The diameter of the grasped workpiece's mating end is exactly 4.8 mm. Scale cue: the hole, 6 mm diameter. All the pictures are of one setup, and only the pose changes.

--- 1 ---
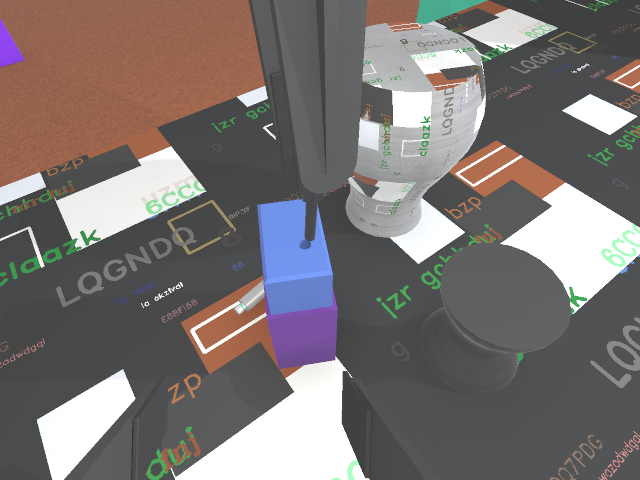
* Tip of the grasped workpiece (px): [309, 236]
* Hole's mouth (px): [304, 244]

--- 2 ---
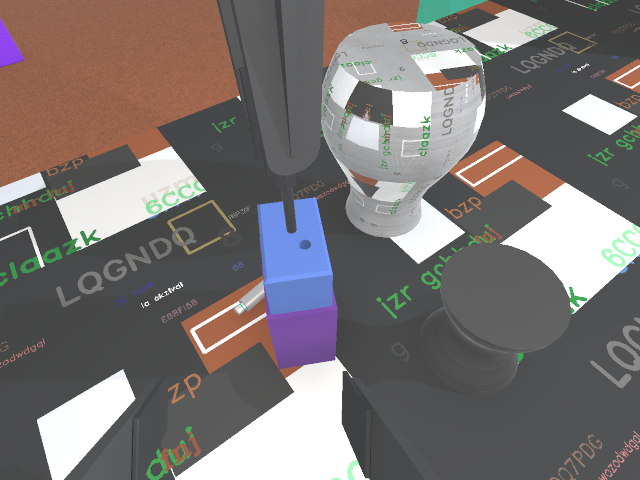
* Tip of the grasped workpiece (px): [291, 229]
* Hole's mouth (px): [304, 244]

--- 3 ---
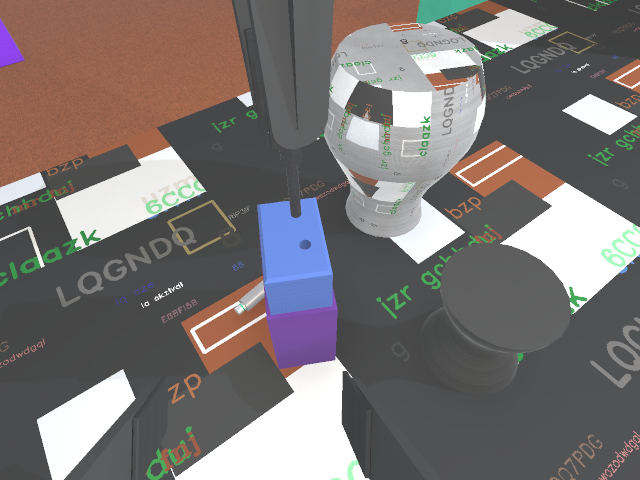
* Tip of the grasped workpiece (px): [296, 213]
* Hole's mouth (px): [304, 244]

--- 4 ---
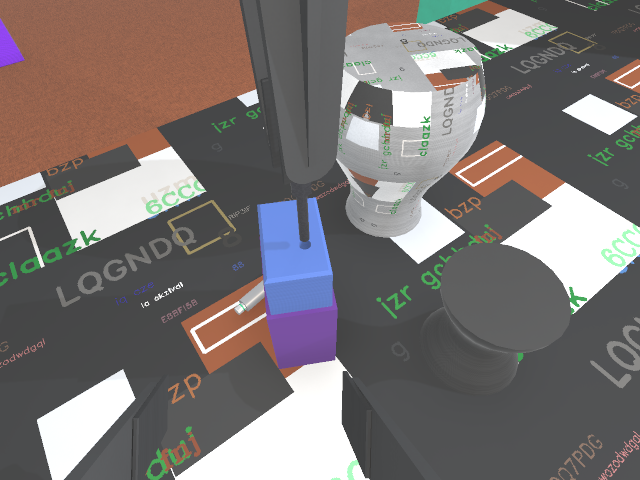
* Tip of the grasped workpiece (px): [304, 238]
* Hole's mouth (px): [304, 244]

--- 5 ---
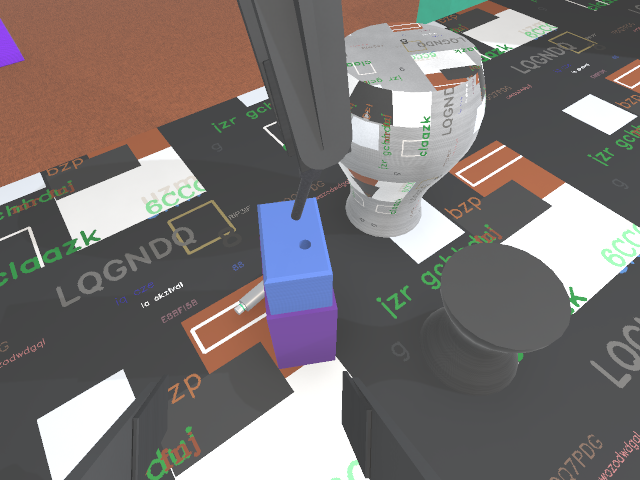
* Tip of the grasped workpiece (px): [295, 216]
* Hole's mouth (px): [304, 244]

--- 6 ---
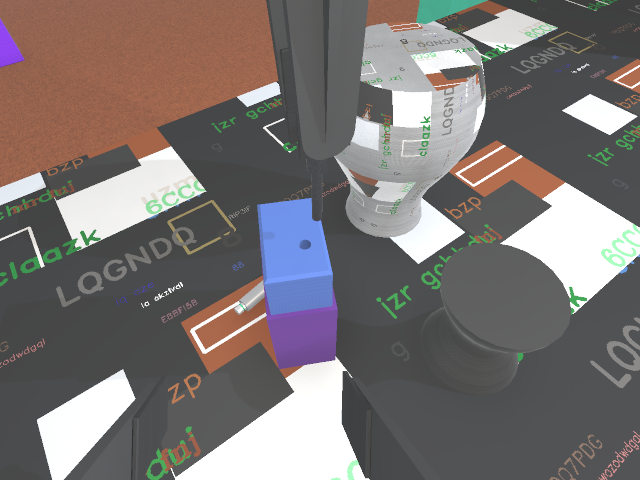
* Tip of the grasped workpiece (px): [317, 217]
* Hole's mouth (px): [304, 244]

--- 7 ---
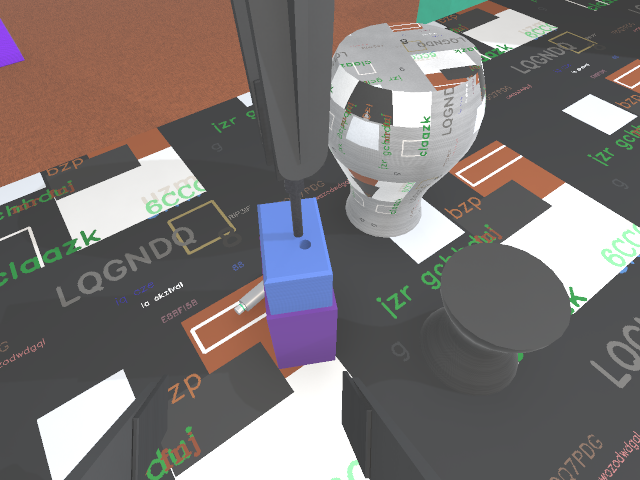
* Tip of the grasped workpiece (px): [298, 233]
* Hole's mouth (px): [304, 244]

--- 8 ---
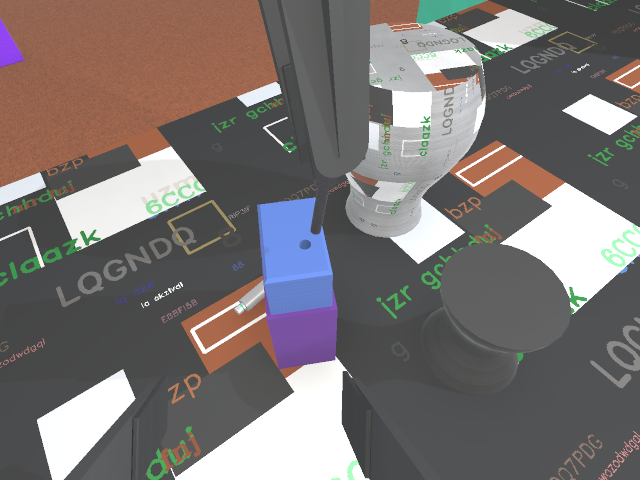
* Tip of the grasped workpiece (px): [315, 230]
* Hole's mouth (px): [304, 244]
